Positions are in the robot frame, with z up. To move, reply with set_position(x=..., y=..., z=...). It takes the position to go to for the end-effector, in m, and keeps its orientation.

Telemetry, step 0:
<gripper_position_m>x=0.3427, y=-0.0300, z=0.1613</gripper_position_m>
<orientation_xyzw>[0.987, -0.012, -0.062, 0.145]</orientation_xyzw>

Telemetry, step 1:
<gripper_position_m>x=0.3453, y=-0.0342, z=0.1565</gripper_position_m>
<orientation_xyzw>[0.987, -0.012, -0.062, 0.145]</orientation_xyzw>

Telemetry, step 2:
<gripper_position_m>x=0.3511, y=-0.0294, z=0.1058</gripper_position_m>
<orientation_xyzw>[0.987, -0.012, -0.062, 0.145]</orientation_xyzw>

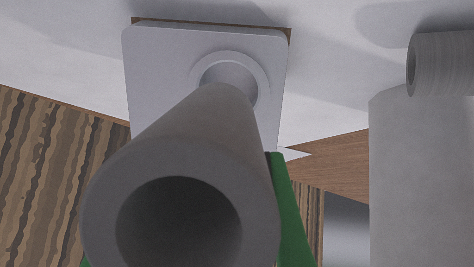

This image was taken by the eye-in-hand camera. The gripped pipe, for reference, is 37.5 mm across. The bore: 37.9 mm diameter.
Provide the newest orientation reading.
[0.987, -0.012, -0.062, 0.145]
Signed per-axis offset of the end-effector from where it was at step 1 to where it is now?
x=0.0058, y=0.0048, z=-0.0507
